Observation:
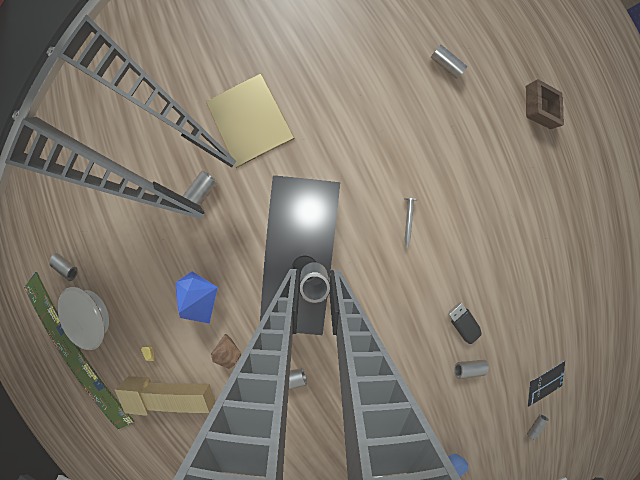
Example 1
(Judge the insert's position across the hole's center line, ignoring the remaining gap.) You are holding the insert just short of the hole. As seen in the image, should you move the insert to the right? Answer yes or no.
No
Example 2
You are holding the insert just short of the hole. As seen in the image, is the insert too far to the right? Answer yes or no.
Yes
